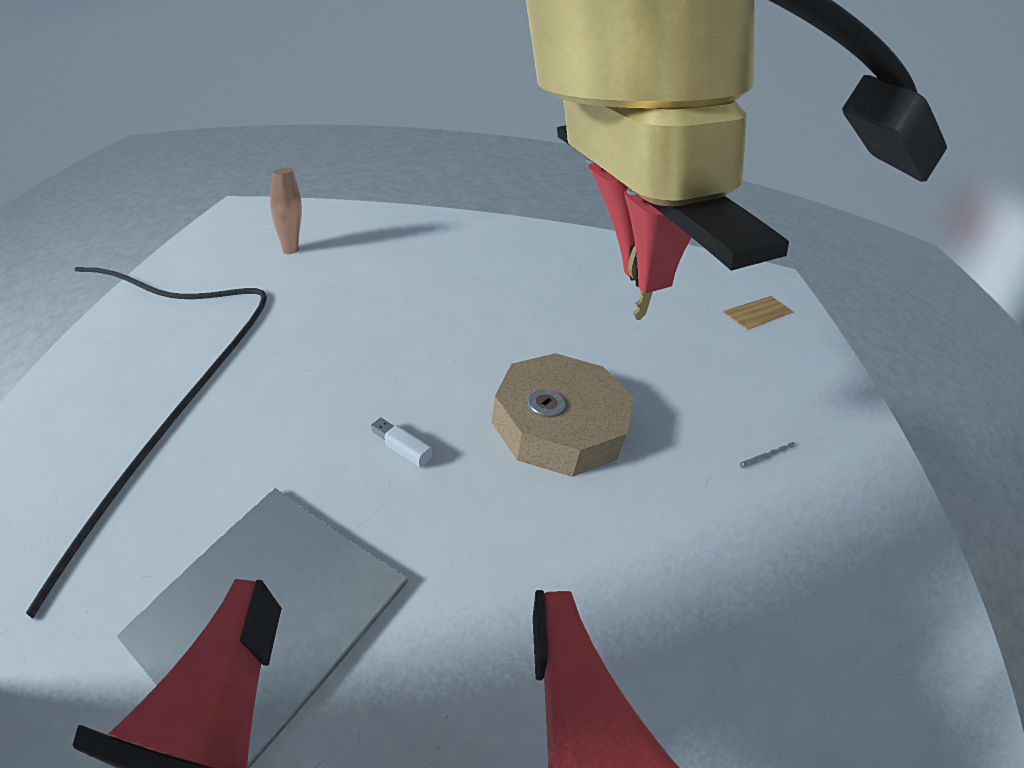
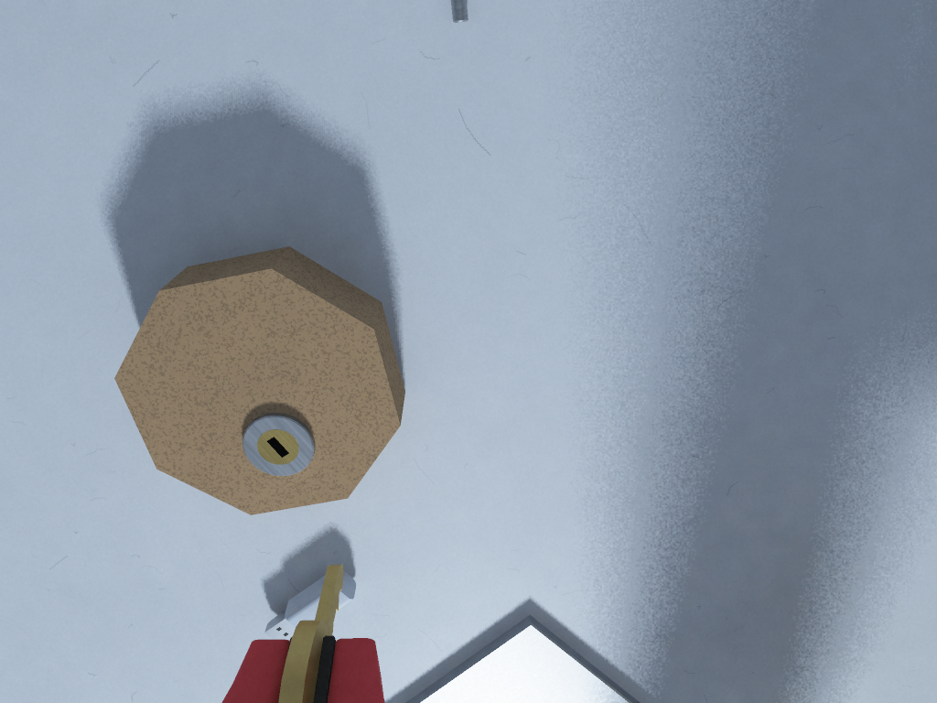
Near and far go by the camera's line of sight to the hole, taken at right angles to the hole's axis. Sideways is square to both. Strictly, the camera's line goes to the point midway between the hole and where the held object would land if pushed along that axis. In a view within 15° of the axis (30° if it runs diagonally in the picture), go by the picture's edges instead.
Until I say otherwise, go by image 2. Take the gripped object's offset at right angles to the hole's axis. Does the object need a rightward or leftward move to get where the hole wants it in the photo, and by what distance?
Leftward, 21.8 mm

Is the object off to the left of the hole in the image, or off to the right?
It's off to the right.

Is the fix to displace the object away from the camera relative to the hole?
Yes

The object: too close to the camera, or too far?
Too close

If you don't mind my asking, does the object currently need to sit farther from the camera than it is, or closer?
farther

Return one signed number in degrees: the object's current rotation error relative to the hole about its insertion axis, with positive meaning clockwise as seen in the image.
33

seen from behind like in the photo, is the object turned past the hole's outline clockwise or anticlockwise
clockwise
